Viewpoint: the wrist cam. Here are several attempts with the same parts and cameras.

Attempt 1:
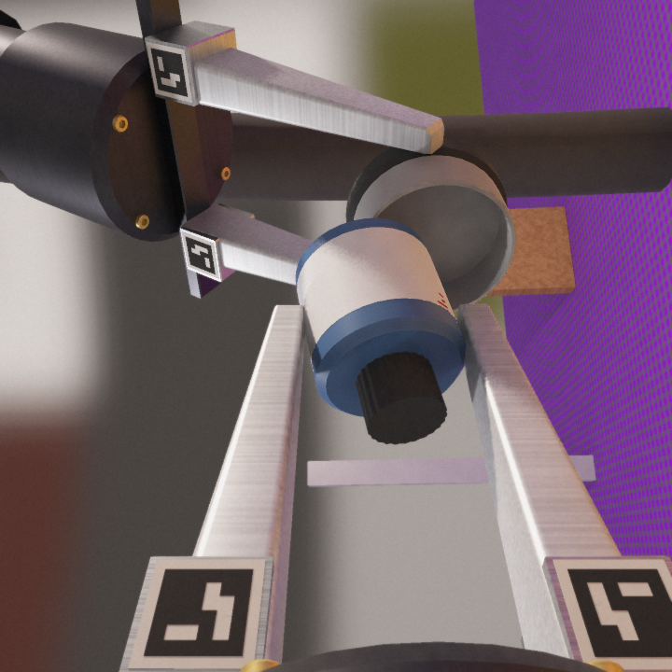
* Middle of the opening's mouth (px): (436, 254)

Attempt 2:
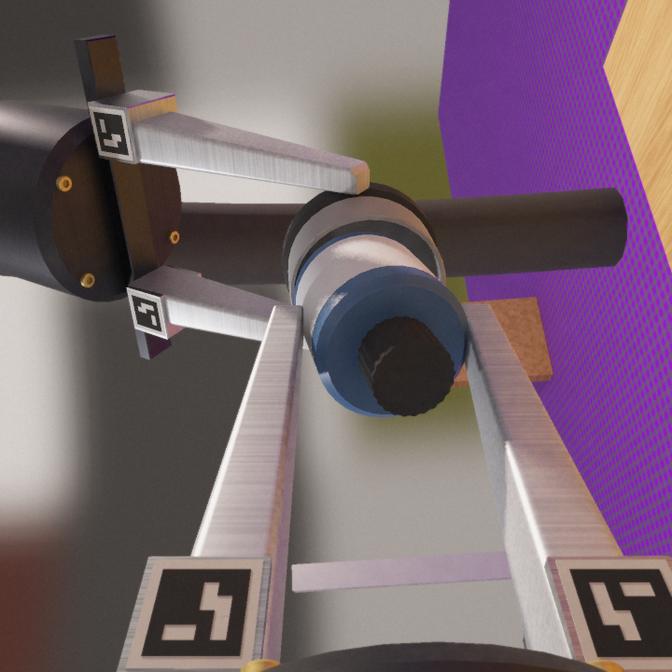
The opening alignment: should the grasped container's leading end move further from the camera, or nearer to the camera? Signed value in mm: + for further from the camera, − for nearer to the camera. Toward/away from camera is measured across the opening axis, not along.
1.3
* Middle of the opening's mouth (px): (368, 290)

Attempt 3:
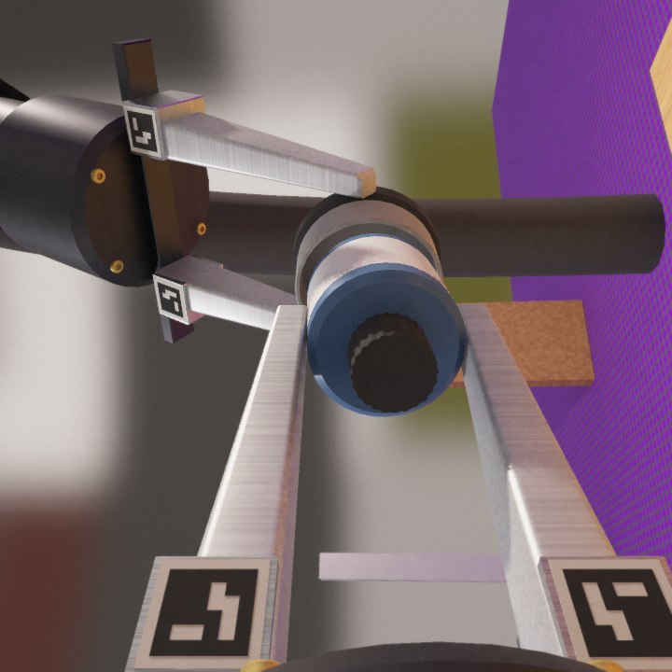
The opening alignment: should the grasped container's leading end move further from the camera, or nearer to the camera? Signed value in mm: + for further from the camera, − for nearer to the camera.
4.3
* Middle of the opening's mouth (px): (369, 288)

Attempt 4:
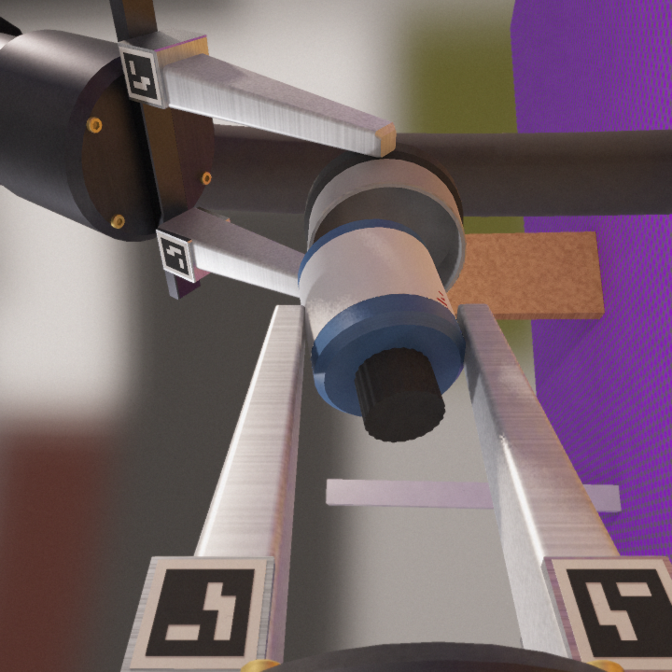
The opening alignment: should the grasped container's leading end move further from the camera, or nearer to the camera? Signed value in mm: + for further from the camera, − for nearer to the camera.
0.0
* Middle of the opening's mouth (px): (386, 256)

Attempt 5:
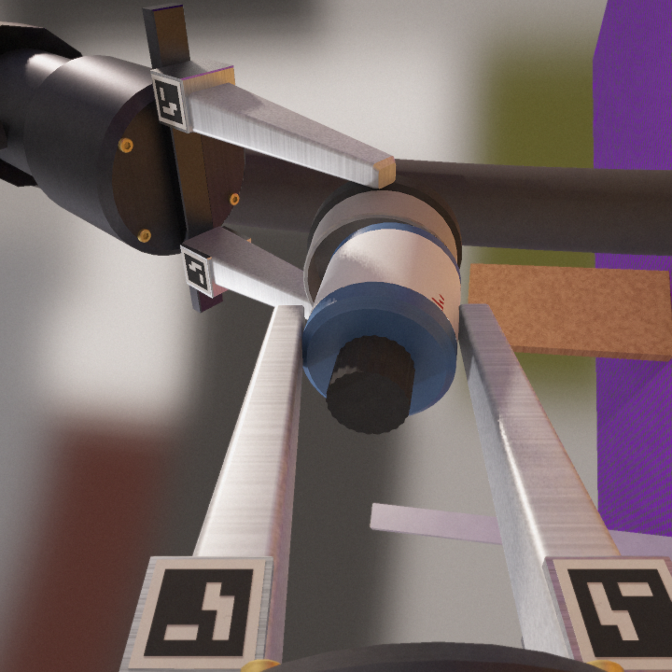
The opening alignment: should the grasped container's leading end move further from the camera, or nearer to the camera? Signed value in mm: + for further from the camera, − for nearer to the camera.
5.3
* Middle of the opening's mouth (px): (379, 284)

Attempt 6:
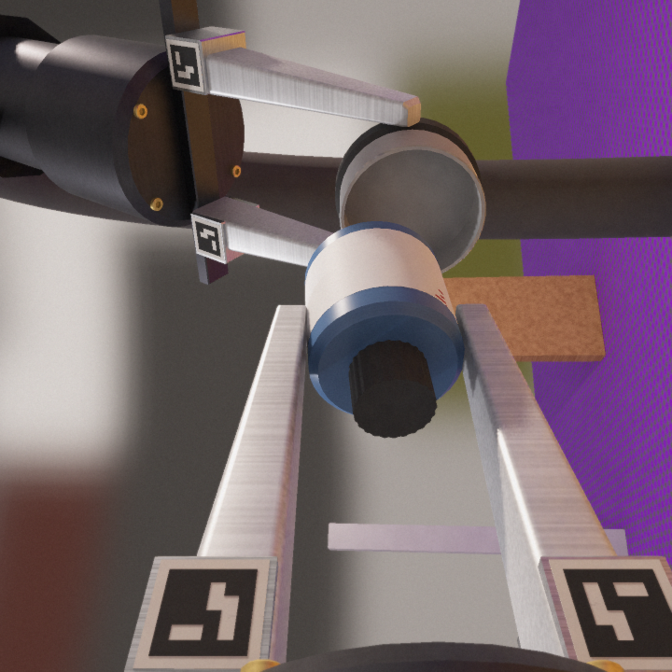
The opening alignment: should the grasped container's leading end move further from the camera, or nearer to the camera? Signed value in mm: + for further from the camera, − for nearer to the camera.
-2.7
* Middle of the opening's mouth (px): (412, 217)

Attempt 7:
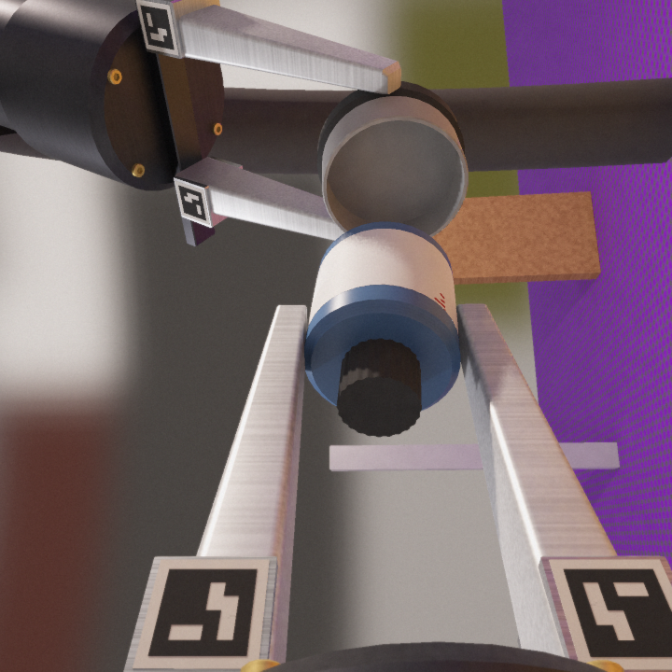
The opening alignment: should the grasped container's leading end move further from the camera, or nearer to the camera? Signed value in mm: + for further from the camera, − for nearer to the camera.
-8.3
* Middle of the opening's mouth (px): (395, 187)

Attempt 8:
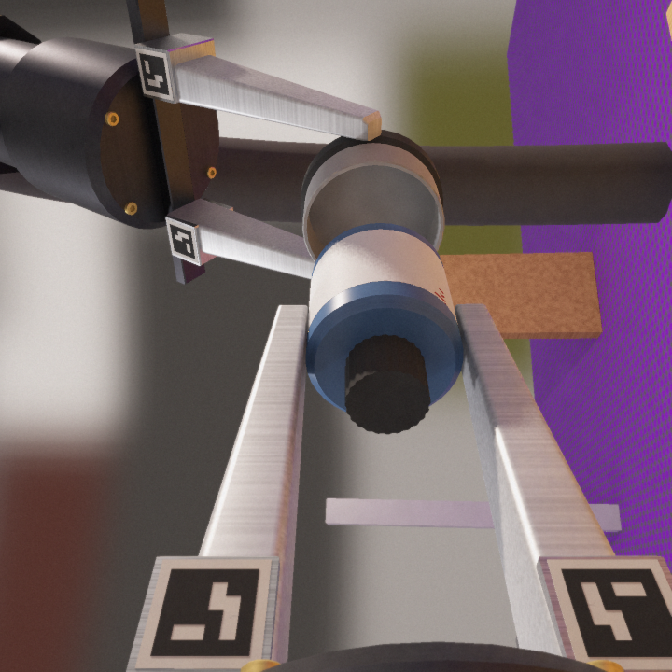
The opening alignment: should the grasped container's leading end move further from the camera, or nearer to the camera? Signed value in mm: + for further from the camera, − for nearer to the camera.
0.0
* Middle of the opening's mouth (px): (373, 229)
